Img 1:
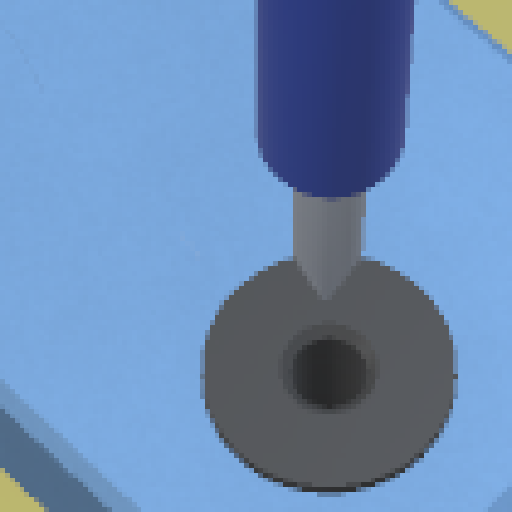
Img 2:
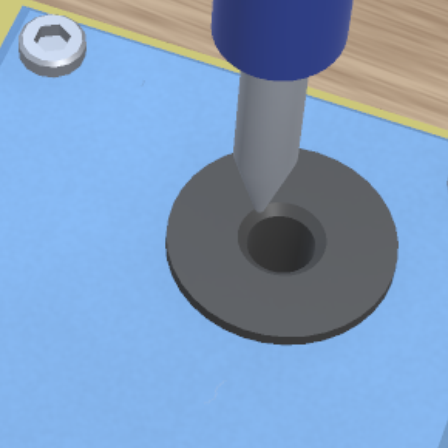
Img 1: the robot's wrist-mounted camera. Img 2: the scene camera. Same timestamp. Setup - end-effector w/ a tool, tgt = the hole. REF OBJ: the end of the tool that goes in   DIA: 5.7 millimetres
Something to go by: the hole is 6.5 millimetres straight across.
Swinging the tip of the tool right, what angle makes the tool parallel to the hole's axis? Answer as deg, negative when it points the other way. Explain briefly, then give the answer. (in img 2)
Tip at (259, 208)
20 mm back along its center line: (274, 70)
If it were straight, that would be at (281, 71)
The difference has a component of 6.5 px left
At about 12.11 px/mm, that's 6.5 / 12.11 = 0.5 mm
Its top leans asin(0.5 / 20) = 1° that way, so its tip points right
Answer: -1
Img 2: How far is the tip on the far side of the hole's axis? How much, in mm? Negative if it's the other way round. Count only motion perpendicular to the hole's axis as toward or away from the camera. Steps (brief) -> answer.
Img 2: tip at (259, 208), hole at (282, 238)
Img 1: tip at (325, 295), hole at (329, 368)
Let g be the gap along the axis, d the offset away from img 2's camera, and s the offset to the right in img 2
s ≈ -2.5 mm
In img 2 it looks 2.3 mm out along the axis: 0.57 g + 0.82 d + 0.01 s = 2.3
In img 1 it looks 5.9 mm out along the axis: 0.43 g - 0.49 d - 0.76 s = 5.9
Solving: g = 7.0 mm, d = -2.0 mm
Answer: -2.0
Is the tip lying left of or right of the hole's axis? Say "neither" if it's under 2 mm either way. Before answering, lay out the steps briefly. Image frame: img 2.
Tip at (259, 208), hole at (282, 238)
Gap along the axis ≈ 7.1 mm
Pushed straight in, it lands at (252, 251)
Its miss has a component of 26.8 px left
Scale that way ≈ 10.76 px/mm
Offset = 26.8 / 10.76 = 2.5 mm
Answer: left
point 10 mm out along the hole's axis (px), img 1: (329, 315)
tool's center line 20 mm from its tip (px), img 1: (329, 171)
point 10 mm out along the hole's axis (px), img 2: (293, 176)
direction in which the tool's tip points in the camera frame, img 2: [0.05, 0.55, 0.83]
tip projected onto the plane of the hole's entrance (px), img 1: (325, 333)
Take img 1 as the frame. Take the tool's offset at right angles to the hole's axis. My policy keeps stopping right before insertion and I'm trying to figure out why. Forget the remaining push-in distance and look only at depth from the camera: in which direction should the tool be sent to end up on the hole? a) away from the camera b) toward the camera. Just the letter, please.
b
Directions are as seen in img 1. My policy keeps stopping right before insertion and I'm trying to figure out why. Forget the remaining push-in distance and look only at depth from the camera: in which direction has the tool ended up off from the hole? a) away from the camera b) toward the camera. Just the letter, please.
a
